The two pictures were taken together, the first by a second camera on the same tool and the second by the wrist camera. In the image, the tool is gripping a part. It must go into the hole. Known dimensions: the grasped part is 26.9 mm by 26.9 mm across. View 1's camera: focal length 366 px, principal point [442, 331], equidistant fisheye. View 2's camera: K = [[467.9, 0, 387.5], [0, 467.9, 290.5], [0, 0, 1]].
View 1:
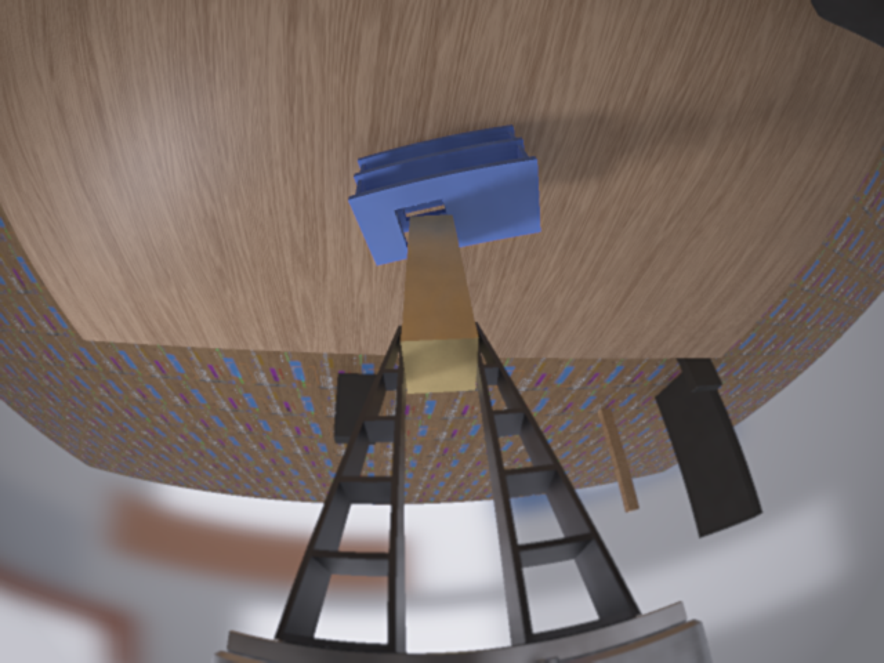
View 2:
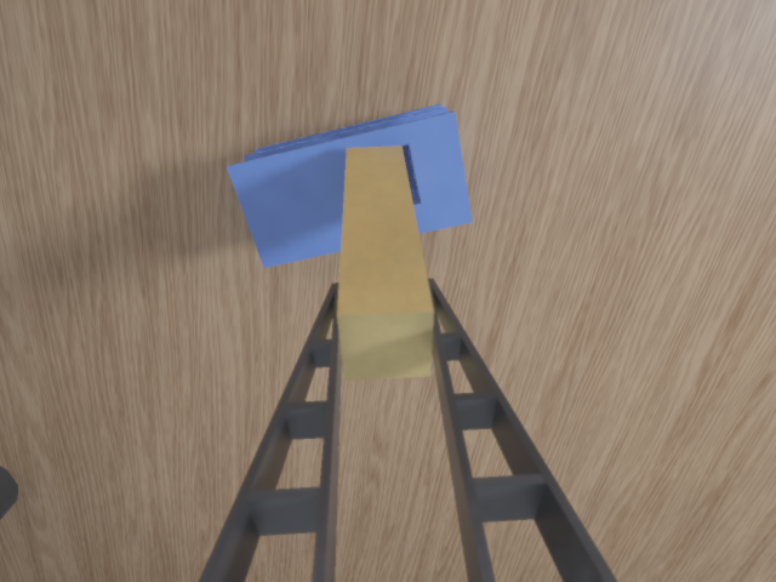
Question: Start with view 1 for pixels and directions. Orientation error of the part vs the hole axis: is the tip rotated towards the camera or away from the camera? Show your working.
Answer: If it were straight, the part would be seen about 36° from end-on
It's seen about 23° from end-on
Its rear end leans 36 - 23 = 13° towards the camera, so its tip points away from the camera
Final answer: Away

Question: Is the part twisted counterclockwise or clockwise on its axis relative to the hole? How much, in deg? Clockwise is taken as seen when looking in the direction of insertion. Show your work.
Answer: Across its tip, its midline runs from [411, 235] to [452, 233]
Matched to the hole, that would run from [412, 239] to [452, 230]
So it's rolled about 11° clockwise
Final answer: 11° clockwise

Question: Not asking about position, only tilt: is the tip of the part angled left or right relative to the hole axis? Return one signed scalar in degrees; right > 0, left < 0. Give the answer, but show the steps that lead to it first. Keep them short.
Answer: Tip at [432, 234]
50 mm back along its center line: [434, 271]
If it were straight, that would be at [438, 288]
The difference has a component of 2.0 px left
At about 1.85 px/mm, that's 2.0 / 1.85 = 1.1 mm
Its rear end leans asin(1.1 / 50) = 1° that way, so its tip points right
Final answer: 1

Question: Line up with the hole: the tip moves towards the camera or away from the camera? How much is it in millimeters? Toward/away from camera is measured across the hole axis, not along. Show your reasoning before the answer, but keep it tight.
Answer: Tip at [432, 234], hole at [424, 224]
Gap along the axis ≈ 4.6 mm
Pushed straight in, it lands at [431, 230]
Its miss has a component of 7.3 px away from the camera
Scale that way ≈ 1.23 px/mm
Offset = 7.3 / 1.23 = 5.9 mm
Final answer: 5.9 mm towards

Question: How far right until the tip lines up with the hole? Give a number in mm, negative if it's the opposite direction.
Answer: -4.5

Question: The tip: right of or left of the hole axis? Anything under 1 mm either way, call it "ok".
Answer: Right
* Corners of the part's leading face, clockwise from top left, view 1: [410, 216], [452, 214], [452, 252], [412, 254]
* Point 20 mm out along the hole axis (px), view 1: [425, 242]
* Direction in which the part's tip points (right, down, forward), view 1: [-0.05, -0.62, 0.78]
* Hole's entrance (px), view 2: [385, 181]
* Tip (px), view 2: [375, 172]
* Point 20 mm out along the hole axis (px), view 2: [385, 190]
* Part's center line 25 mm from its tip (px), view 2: [376, 195]
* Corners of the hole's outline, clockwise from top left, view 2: [348, 159], [408, 145], [420, 203], [363, 216]
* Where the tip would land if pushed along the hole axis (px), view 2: [375, 171]
